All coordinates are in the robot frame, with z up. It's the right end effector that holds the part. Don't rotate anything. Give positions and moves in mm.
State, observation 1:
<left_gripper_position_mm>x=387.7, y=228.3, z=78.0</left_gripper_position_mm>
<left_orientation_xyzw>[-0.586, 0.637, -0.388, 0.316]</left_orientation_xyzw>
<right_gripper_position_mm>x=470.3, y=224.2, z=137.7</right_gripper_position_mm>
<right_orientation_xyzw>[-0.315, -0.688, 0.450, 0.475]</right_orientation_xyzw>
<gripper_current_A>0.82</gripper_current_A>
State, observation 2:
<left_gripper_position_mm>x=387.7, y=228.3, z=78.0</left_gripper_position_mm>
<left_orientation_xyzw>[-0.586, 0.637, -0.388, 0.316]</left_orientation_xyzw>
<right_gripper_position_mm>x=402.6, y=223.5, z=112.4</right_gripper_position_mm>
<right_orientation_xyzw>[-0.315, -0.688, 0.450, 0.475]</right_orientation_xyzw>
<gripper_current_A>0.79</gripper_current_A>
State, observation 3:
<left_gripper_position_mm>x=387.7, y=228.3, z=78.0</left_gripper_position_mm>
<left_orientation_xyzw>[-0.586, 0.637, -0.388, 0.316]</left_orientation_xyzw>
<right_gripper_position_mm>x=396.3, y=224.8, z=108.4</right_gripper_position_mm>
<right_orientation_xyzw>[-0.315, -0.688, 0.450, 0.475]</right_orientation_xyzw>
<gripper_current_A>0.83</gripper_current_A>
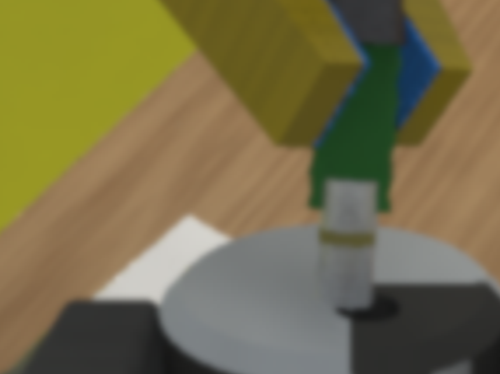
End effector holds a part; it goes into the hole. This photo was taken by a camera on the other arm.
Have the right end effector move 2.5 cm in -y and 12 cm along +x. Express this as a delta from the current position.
x=120.0, y=-25.0, z=0.0
